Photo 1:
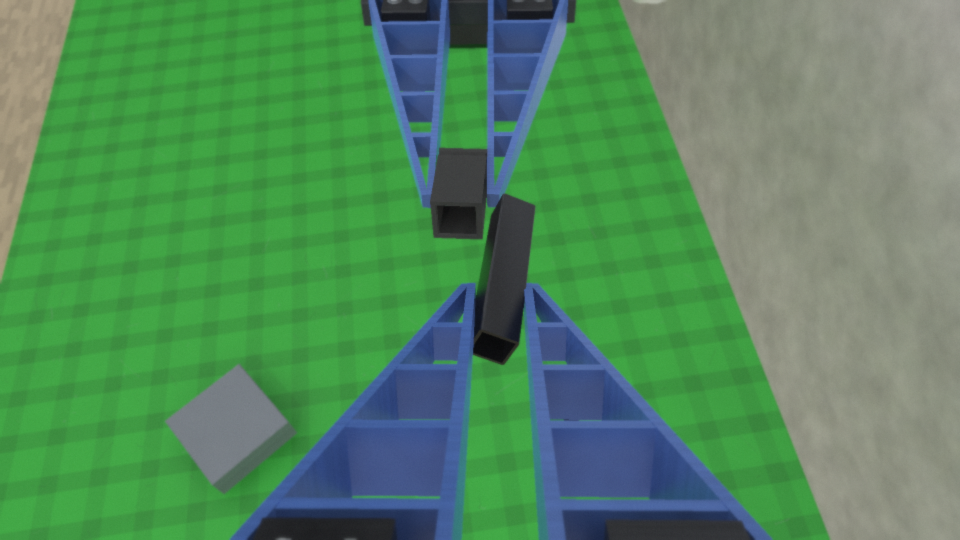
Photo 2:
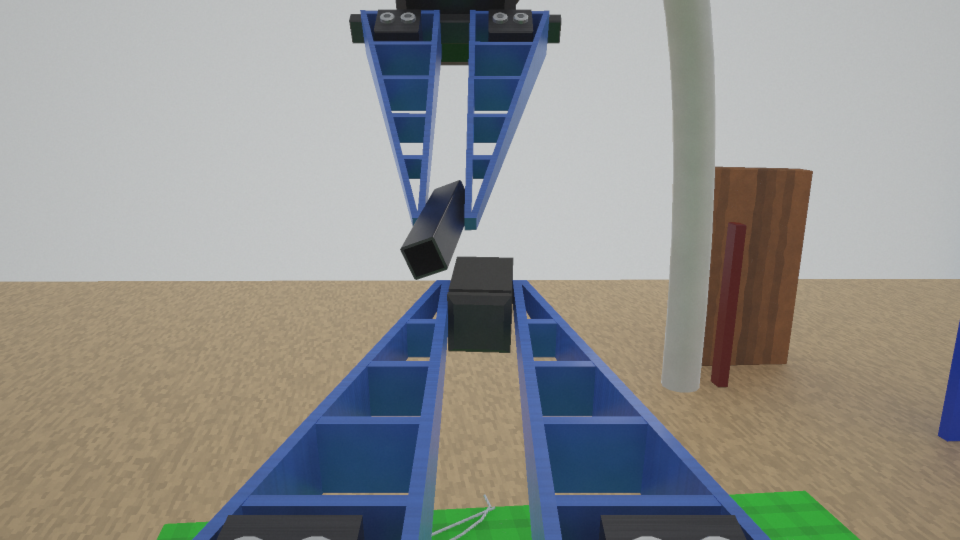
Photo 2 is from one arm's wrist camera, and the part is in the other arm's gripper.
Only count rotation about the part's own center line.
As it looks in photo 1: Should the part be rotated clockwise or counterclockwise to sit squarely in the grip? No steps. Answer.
Counterclockwise

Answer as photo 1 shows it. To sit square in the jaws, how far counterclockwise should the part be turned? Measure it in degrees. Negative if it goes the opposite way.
22.7

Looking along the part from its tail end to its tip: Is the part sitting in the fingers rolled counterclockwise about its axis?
No

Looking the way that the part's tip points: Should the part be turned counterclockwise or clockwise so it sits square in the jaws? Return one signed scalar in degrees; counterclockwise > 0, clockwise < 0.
22.7
